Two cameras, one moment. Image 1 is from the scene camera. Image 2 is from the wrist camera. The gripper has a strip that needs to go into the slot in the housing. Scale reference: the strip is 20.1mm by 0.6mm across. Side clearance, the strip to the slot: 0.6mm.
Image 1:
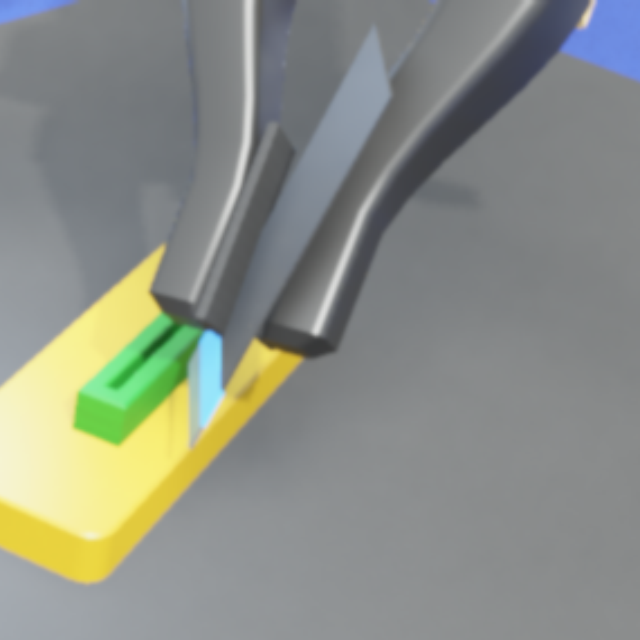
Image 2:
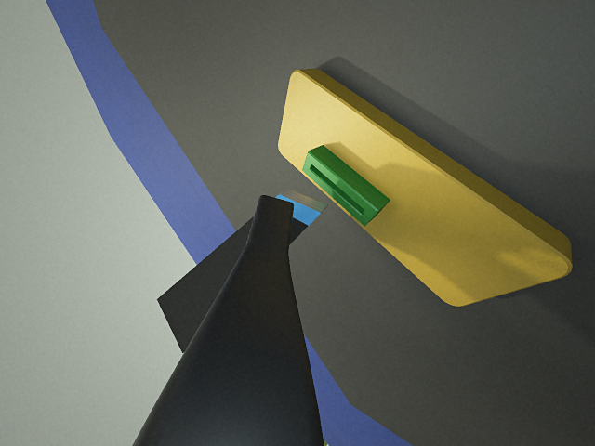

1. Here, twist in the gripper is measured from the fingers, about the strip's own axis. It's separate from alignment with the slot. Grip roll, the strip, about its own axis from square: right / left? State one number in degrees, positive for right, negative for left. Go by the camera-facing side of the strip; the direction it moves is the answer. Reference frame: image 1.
+28

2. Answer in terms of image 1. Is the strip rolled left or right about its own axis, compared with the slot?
right

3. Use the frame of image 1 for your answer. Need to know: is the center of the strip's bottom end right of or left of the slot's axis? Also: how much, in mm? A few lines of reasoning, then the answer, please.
Tip at (190, 404), slot at (146, 353)
Gap along the axis ≈ 0.4 mm
Pushed straight in, it lands at (190, 406)
Its miss has a component of 52.3 px right
Scale that way ≈ 7.13 px/mm
Offset = 52.3 / 7.13 = 7.3 mm
Answer: 7.3 mm right

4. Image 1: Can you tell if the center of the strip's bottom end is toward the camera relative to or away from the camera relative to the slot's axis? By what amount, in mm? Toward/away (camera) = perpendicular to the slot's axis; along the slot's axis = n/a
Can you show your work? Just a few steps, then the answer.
Image 1: tip at (190, 404), slot at (146, 353)
Image 2: tip at (305, 196), slot at (335, 188)
Let g be the gap along the axis, d the offset away from image 1's camera, and s the offset to the right in image 1
s ≈ 7.3 mm
In image 1 it looks -6.2 mm out along the axis: 0.84 g + 0.55 d - 0.01 s = -6.2
In image 2 it looks 10.0 mm out along the axis: 0.69 g - 0.51 d + 0.51 s = 10.0
Solving: g = 0.4 mm, d = -11.8 mm
Answer: 11.8 mm toward
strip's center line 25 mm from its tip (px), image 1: (271, 259)
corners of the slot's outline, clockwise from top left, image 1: (105, 385), (174, 320), (185, 324), (116, 389)
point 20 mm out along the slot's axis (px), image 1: (166, 233)
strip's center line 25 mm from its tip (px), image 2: (252, 245)
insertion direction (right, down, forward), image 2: [0.69, -0.46, 0.56]
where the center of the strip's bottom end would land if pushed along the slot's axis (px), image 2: (306, 195)
